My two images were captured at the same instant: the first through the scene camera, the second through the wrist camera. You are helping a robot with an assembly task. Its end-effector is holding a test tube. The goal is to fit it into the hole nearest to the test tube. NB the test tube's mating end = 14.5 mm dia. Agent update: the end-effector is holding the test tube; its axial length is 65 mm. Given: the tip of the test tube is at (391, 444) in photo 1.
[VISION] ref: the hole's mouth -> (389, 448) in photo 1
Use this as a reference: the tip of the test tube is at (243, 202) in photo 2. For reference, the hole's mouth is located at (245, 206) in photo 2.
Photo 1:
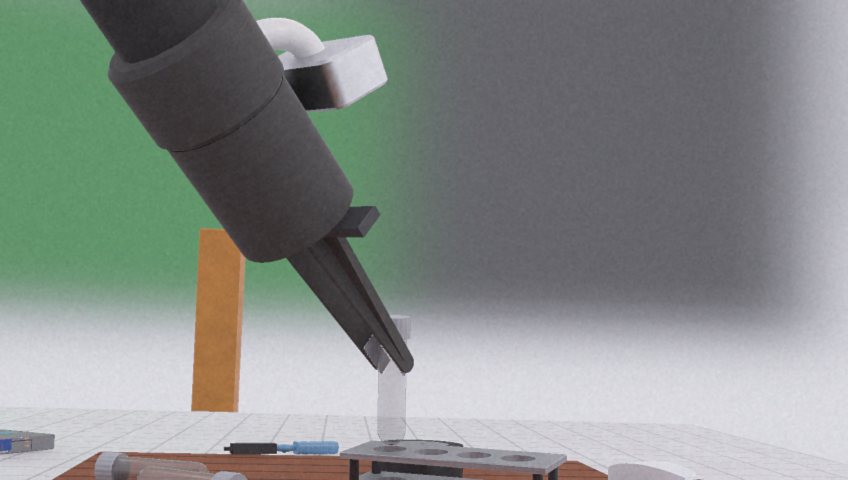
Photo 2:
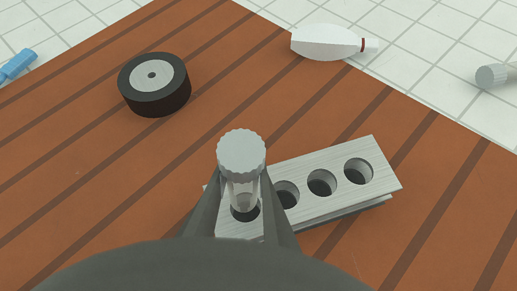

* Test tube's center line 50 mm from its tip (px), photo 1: (392, 347)
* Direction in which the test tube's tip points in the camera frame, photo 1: [-0.02, 1.00, 0.04]
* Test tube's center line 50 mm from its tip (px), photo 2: (241, 166)
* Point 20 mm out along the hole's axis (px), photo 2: (243, 194)
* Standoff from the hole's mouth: 1.7 mm
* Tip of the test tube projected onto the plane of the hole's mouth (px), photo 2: (243, 203)
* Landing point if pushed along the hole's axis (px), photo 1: (391, 448)
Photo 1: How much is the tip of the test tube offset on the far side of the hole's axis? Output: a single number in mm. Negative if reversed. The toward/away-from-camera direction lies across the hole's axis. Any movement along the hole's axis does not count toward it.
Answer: +2.1
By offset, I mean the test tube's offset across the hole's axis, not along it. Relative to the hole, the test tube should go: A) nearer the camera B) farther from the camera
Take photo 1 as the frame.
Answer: A
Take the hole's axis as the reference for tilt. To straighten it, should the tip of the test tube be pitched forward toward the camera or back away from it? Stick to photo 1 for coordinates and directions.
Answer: The tip should be pitched forward toward the camera.
